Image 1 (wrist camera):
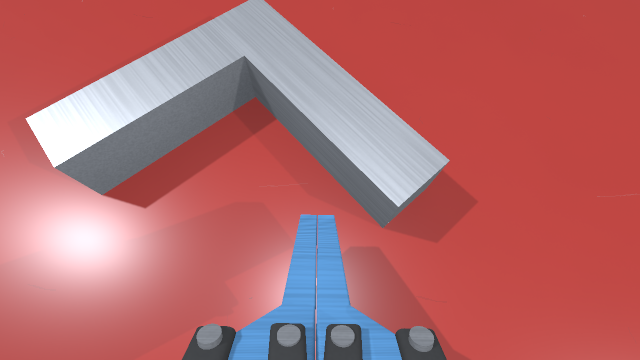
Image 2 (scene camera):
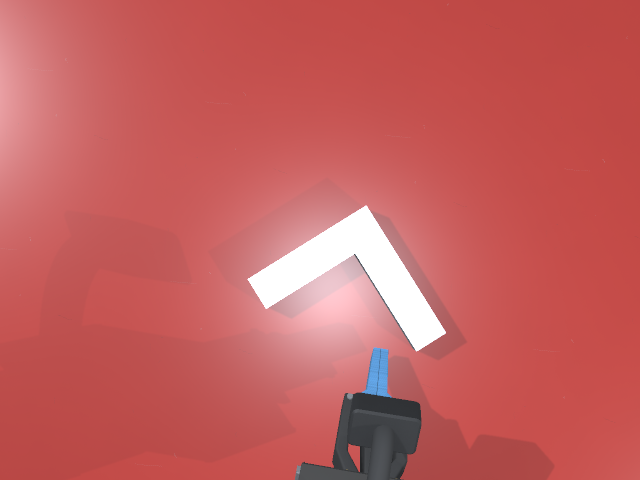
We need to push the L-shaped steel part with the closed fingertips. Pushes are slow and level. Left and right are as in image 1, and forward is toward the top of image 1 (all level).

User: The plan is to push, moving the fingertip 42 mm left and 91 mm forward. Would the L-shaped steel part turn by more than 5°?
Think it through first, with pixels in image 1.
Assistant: The push goes from (317, 235) to (229, 46).
In image 1, it goes mostly up.
The center of mass is at (251, 104). Projected to the push's height, it's at (249, 98).
The push's line passes through the center of mass.
Pushing up, through the center of mass, slides it with almost no turn.
Answer: No
